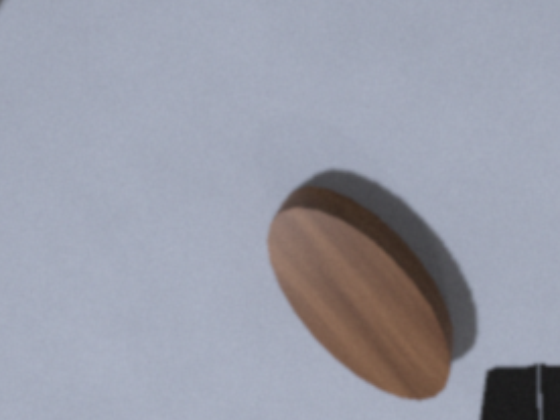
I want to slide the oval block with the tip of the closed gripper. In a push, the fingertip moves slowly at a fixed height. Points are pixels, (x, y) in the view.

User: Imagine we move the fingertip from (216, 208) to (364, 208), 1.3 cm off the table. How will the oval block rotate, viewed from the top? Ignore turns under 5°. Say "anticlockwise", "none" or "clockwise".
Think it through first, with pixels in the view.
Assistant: In the view, it goes mostly right.
The center of mass is at (366, 296). Projected to the push's height, it's at (364, 301).
The push's line passes above the center of mass.
Pushing right, above the center of mass, turns it clockwise.
Answer: clockwise
